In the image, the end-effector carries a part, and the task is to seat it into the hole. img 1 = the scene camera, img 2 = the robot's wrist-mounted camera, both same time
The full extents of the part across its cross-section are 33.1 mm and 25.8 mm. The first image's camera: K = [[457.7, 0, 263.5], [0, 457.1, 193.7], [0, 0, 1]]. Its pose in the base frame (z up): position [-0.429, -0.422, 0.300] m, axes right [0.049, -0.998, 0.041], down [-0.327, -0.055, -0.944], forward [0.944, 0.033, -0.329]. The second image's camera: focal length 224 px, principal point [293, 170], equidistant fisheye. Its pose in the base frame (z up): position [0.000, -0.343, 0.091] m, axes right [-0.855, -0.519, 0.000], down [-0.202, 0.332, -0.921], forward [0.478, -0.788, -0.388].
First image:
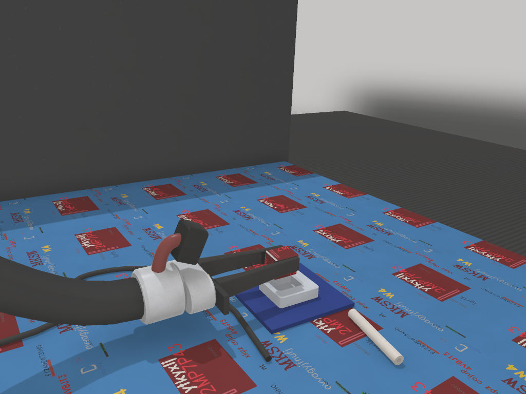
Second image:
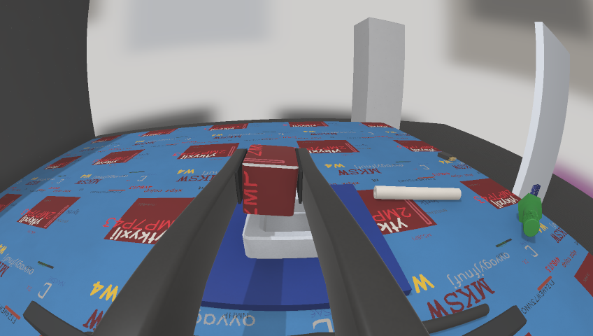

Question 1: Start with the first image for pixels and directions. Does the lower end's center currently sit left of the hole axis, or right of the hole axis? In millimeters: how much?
6.8 mm left

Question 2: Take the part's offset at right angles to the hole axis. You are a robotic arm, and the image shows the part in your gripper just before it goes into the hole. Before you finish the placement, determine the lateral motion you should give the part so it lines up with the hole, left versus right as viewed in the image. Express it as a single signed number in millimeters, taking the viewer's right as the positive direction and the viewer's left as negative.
+6.8 mm

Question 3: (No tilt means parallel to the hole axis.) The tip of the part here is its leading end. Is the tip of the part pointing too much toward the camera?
No

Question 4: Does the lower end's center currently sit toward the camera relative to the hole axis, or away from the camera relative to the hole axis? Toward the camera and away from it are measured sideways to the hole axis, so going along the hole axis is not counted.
away

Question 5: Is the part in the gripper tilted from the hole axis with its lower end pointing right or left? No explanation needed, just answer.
left

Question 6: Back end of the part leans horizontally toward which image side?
Right

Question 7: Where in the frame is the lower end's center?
[280, 271]

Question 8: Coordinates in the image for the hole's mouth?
[285, 281]

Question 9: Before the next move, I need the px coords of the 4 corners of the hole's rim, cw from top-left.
[267, 279], [290, 273], [303, 283], [279, 290]

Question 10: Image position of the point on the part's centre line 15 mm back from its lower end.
[281, 261]

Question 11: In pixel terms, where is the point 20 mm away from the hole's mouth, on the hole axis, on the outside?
[286, 266]

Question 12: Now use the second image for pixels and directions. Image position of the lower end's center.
[269, 198]

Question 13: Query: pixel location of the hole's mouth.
[287, 211]

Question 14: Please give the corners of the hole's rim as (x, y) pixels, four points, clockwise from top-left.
[266, 196], [308, 196], [314, 228], [262, 229]

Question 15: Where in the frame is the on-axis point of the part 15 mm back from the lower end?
[270, 174]

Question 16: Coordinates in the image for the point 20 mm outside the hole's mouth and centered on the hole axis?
[287, 180]

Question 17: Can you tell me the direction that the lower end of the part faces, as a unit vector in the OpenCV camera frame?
[-0.09, 0.92, 0.38]

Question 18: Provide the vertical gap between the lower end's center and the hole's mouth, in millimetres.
9.1

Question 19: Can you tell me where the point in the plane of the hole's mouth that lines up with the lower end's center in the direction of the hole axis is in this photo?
[270, 212]

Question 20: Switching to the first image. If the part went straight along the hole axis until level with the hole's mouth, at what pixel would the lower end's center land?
[279, 278]
